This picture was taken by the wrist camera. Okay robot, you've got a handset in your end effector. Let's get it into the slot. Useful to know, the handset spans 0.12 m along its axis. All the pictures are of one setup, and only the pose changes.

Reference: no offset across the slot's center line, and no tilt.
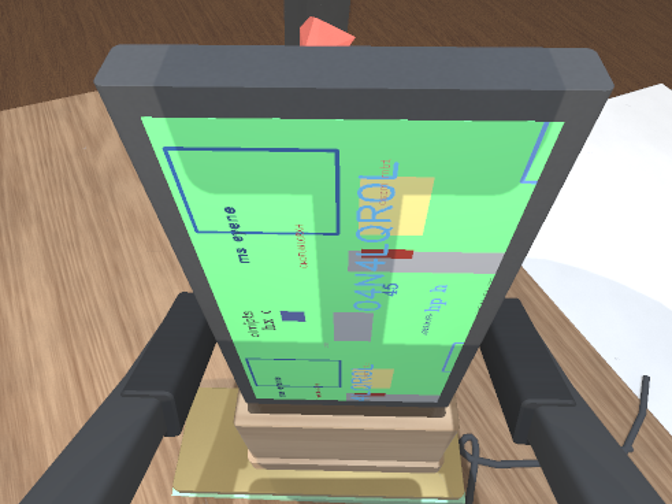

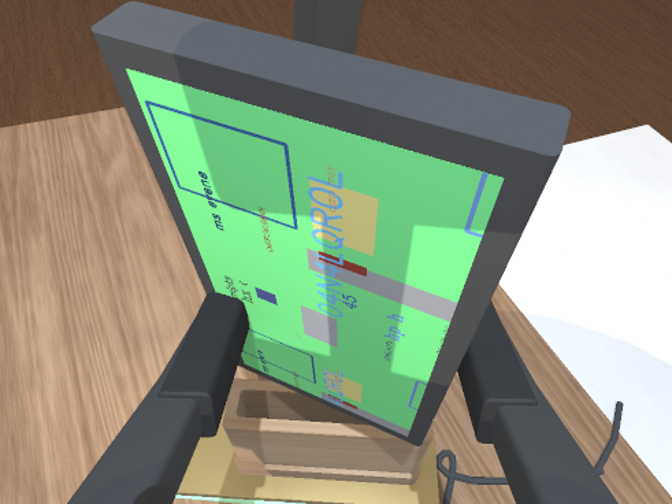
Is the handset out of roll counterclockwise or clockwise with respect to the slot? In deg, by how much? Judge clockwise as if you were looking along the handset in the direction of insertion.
21° clockwise
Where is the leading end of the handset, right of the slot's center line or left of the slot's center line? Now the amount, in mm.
0.1 mm left
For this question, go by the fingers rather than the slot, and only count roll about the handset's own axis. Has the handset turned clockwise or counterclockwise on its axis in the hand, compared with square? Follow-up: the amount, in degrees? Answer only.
23° clockwise
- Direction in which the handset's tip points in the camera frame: [0.01, 0.60, 0.80]

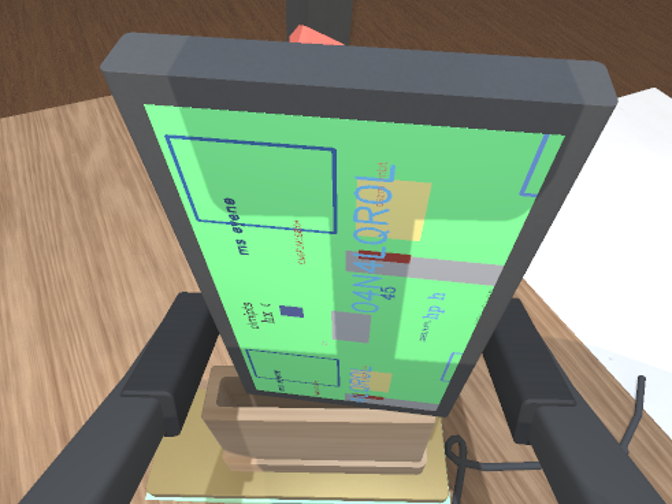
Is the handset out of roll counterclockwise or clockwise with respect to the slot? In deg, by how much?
6° clockwise
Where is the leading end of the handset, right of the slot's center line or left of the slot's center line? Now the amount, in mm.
9.2 mm right
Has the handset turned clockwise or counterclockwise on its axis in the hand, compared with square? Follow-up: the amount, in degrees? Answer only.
6° clockwise
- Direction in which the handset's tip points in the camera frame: [0.01, 0.60, 0.80]

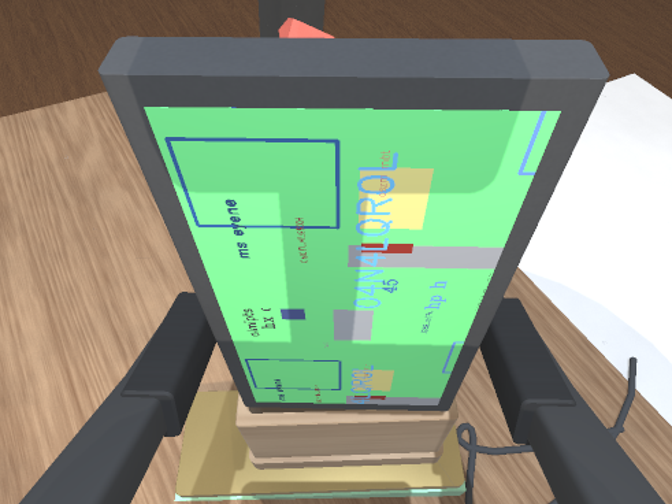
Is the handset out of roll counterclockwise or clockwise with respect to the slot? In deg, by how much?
3° clockwise
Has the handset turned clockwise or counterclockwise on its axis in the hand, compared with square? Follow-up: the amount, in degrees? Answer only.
0°
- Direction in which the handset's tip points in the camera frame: [0.00, 0.62, 0.78]

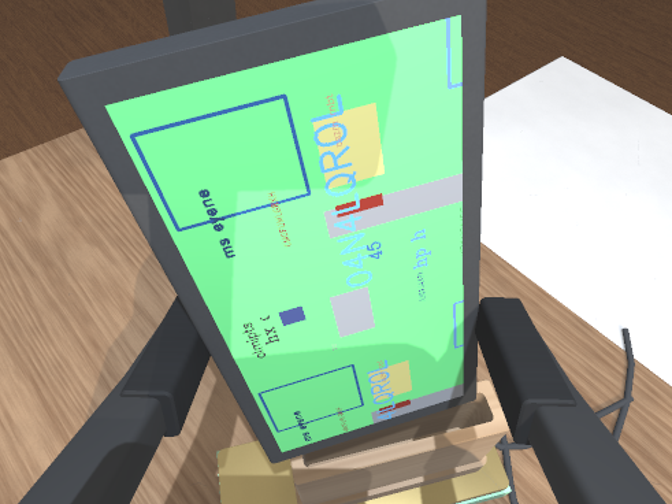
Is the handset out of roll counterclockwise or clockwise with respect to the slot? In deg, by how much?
1° counterclockwise
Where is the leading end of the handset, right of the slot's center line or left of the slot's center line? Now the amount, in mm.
9.1 mm left
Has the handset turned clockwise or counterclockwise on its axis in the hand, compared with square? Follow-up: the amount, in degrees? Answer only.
15° counterclockwise
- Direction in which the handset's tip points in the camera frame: [0.17, 0.75, 0.64]
